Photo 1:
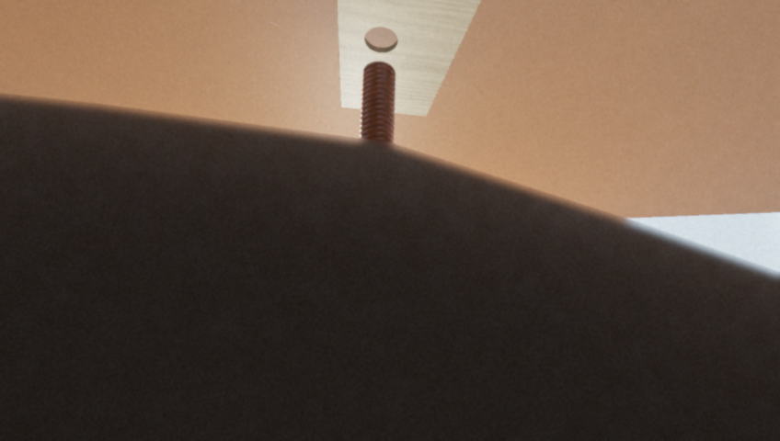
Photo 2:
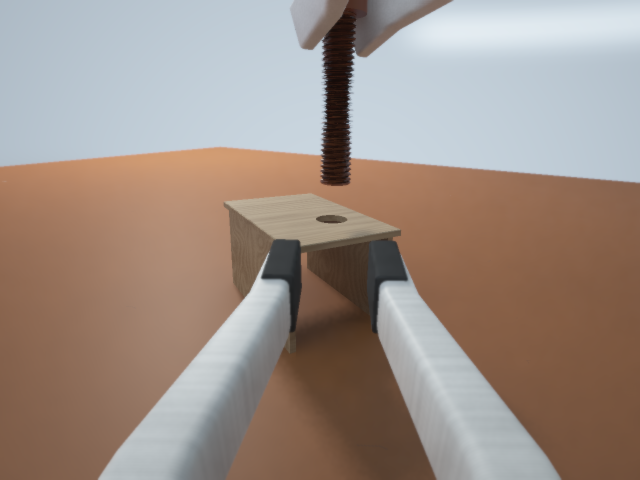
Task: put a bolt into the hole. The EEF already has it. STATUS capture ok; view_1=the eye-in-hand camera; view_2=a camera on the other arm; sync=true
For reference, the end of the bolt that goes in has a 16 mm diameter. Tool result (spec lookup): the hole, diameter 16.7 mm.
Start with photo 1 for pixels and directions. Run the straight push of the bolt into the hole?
No. Shift the bolt 0.0023 m farther from the camera. Then push it straight in.
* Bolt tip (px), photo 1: (379, 72)
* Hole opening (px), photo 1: (381, 40)
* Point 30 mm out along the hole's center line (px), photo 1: (378, 94)
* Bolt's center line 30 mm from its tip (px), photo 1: (377, 129)
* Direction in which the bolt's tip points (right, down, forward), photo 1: [0.03, -0.98, 0.22]
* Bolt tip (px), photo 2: (335, 183)
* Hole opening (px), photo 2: (331, 219)
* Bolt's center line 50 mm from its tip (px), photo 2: (337, 77)
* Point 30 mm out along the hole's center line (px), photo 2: (333, 161)
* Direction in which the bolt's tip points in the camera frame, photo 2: [-0.02, 0.95, 0.32]
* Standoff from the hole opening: 0.0195 m
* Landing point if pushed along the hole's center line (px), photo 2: (334, 220)
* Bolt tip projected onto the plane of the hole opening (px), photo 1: (381, 36)
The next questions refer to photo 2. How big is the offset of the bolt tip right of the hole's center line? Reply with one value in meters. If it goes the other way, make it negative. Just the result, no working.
0.0014
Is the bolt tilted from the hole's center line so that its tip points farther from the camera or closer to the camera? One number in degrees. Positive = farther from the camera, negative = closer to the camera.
1
